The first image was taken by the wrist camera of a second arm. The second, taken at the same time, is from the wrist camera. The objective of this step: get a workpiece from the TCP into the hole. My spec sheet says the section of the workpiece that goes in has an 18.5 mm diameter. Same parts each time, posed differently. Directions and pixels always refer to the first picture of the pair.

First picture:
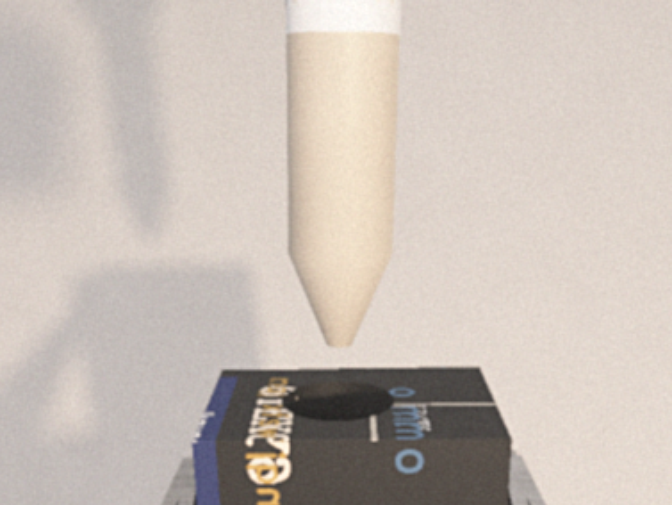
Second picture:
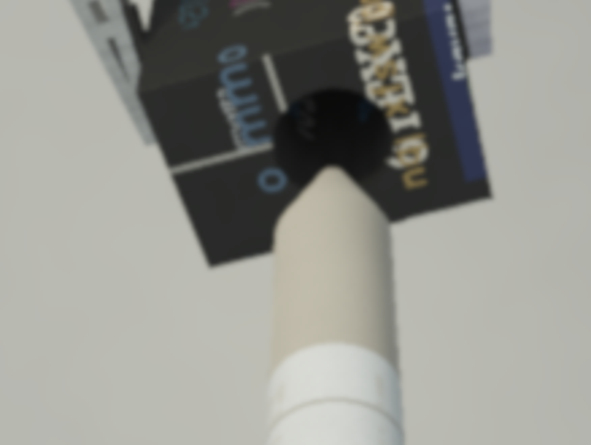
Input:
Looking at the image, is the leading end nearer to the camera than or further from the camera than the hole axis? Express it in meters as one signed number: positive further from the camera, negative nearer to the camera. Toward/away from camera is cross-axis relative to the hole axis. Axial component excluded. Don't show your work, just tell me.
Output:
0.000
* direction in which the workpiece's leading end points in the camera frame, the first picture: [-0.01, 0.94, 0.35]

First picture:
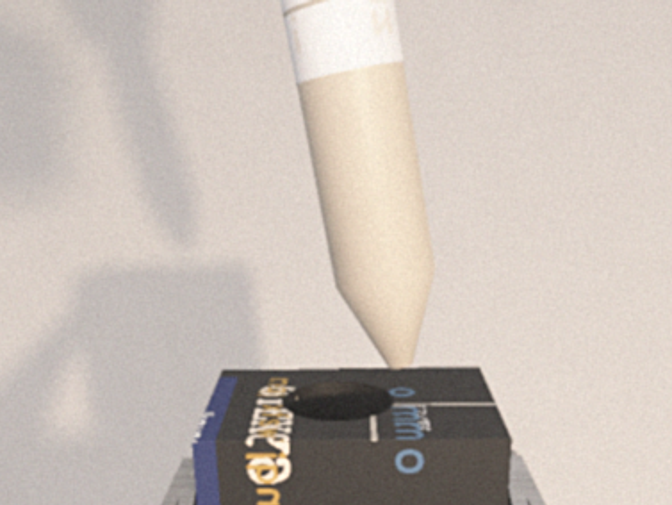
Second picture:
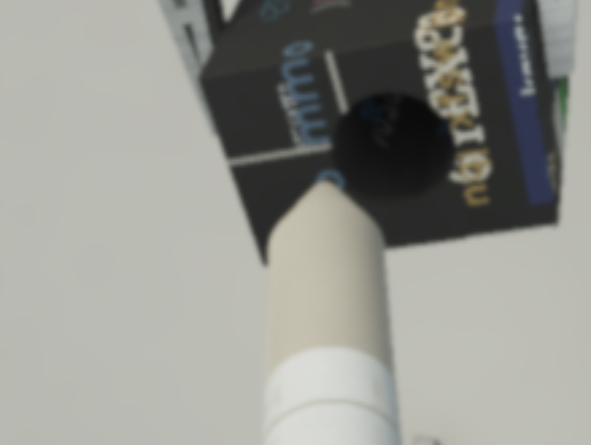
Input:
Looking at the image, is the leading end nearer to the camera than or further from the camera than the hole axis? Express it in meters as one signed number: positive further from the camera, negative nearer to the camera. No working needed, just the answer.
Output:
0.003
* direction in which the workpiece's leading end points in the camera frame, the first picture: [0.19, 0.93, 0.30]

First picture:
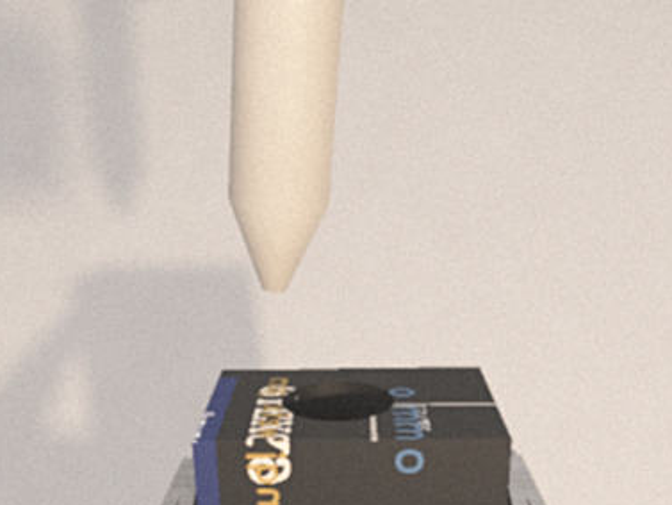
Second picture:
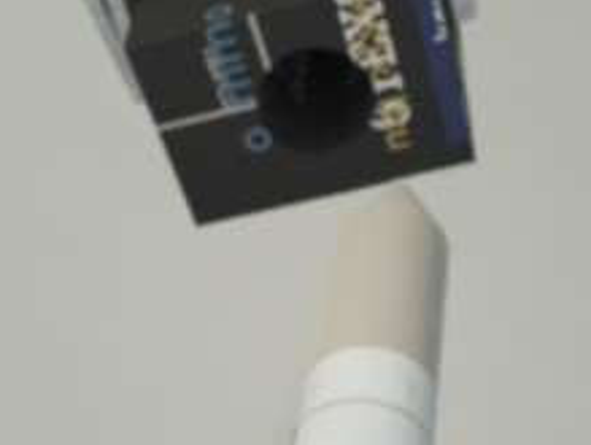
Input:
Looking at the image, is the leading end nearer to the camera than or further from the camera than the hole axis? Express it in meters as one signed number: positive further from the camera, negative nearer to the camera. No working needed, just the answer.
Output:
0.011
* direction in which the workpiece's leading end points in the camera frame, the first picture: [-0.07, 0.91, 0.40]

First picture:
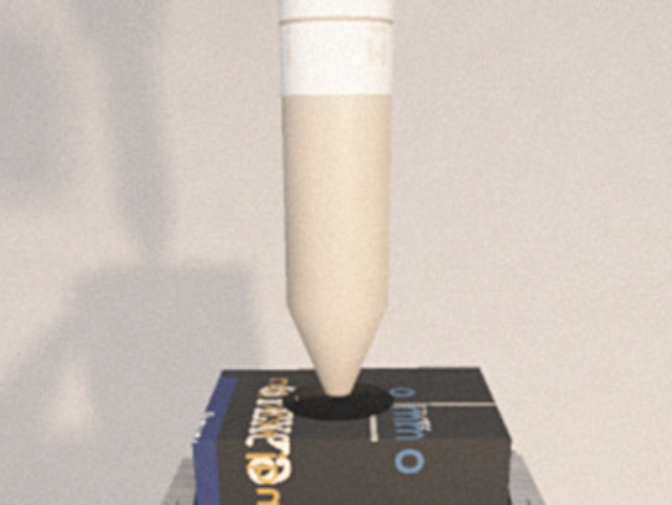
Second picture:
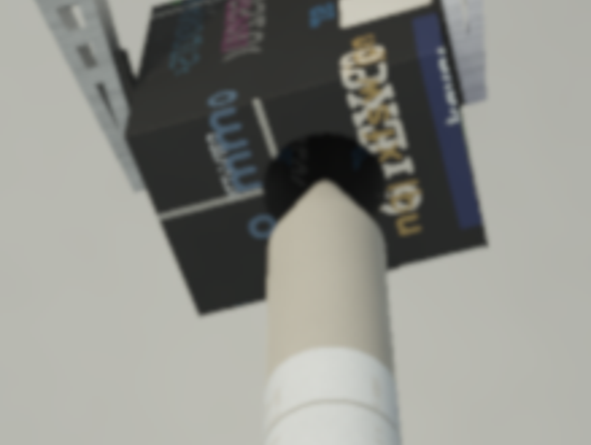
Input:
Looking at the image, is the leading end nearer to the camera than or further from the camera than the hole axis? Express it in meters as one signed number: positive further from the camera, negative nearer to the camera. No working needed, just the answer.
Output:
0.000
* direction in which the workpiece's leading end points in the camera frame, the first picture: [0.01, 0.94, 0.34]

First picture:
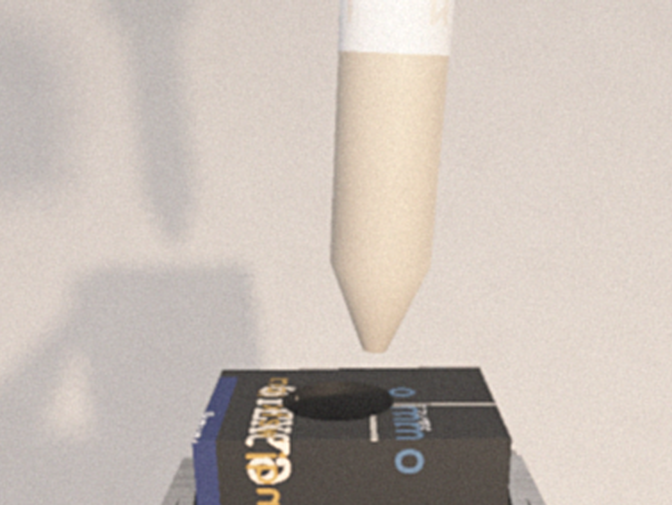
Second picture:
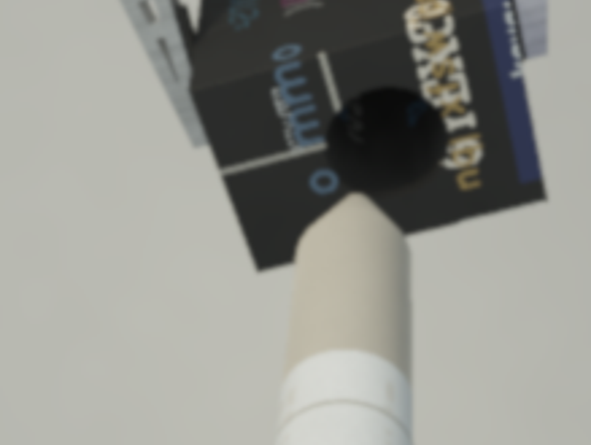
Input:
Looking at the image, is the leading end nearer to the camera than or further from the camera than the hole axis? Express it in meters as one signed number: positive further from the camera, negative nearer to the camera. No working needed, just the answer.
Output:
0.005
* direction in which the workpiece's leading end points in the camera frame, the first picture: [-0.04, 0.92, 0.40]

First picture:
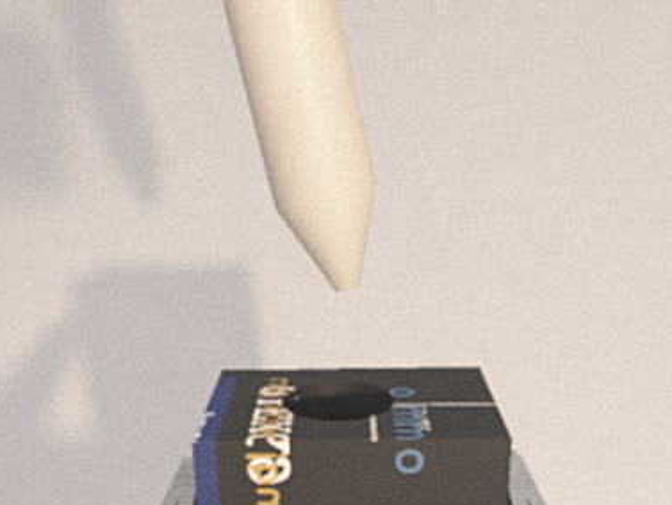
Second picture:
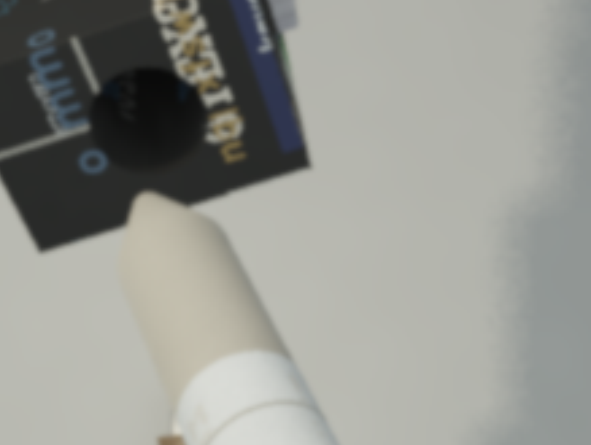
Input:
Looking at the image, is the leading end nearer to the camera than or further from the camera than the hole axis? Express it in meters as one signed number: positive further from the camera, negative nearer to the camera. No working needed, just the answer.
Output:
0.003
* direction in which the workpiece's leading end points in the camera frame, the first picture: [0.24, 0.93, 0.29]
